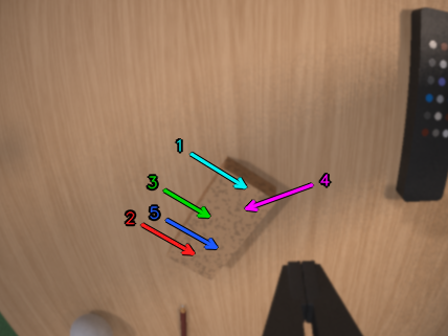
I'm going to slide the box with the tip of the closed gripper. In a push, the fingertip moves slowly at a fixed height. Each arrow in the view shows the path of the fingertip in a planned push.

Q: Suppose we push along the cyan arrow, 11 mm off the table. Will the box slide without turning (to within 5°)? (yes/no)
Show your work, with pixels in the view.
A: The push goes from [191, 154] to [244, 186].
In the view, it goes mostly right.
The center of mass is at [218, 223].
The push's line passes above the center of mass.
Pushing right, above the center of mass, turns it clockwise.
Answer: no
